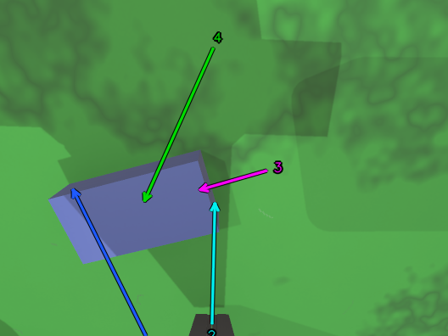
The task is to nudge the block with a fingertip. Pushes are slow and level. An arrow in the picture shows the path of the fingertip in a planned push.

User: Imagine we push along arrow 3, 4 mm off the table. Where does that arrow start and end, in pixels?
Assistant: From (266, 170) to (200, 189)

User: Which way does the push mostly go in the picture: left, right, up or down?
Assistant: left

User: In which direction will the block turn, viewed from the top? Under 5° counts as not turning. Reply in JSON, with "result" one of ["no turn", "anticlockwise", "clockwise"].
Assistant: {"result": "no turn"}
